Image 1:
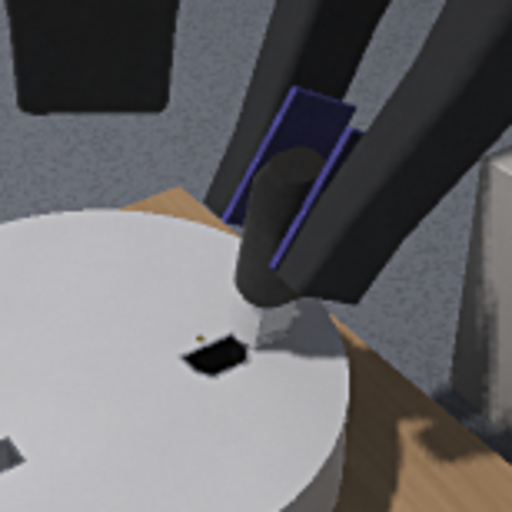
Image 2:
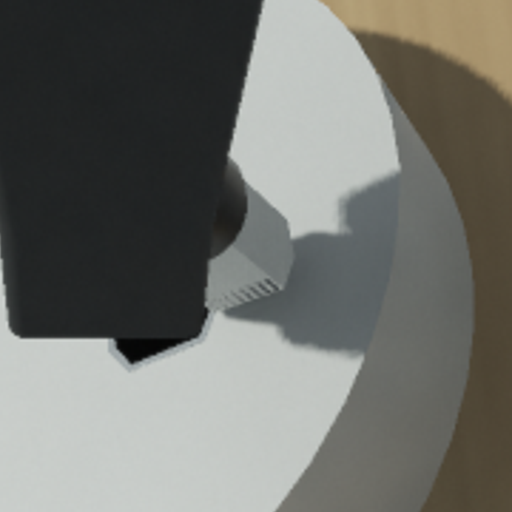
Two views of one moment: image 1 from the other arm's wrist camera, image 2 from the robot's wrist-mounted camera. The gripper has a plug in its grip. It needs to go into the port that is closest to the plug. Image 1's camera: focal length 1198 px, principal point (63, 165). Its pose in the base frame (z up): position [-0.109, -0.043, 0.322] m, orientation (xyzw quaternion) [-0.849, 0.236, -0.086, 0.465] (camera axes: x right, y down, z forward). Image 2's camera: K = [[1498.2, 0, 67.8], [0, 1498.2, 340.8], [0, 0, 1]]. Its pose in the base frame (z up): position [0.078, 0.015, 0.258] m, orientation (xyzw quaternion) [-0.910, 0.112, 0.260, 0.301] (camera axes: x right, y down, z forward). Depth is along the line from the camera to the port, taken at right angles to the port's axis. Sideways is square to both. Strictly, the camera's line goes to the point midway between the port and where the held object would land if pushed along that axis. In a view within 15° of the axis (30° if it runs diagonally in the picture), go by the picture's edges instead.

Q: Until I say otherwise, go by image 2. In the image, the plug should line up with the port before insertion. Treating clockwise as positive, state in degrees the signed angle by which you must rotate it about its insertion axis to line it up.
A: -4°
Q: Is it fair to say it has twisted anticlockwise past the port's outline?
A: No
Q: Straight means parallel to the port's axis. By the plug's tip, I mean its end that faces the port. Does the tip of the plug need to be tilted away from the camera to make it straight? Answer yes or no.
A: no
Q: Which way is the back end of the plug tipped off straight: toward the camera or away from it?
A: The back end is tipped toward the camera.
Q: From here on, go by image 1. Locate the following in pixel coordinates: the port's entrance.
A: (218, 357)
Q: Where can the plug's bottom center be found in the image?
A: (260, 328)
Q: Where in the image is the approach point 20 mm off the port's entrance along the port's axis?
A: (218, 292)
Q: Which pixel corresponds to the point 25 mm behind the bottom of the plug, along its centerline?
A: (276, 261)
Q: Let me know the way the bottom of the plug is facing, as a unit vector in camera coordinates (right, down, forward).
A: [-0.03, 0.71, 0.70]
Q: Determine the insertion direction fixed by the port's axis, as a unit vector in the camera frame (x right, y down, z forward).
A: [0.07, 0.83, 0.55]
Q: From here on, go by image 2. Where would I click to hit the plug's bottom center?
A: (244, 269)
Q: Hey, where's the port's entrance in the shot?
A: (162, 321)
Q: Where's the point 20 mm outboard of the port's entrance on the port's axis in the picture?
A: (76, 236)
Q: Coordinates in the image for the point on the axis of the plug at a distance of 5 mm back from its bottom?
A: (226, 255)
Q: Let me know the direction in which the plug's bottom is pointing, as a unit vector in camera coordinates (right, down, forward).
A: [0.52, 0.31, 0.79]
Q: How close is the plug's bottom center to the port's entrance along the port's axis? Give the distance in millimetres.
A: 2.1 mm
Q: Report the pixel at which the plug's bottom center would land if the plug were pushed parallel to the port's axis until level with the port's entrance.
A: (251, 278)
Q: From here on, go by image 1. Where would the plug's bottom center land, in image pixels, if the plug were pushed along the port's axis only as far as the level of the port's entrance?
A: (260, 335)
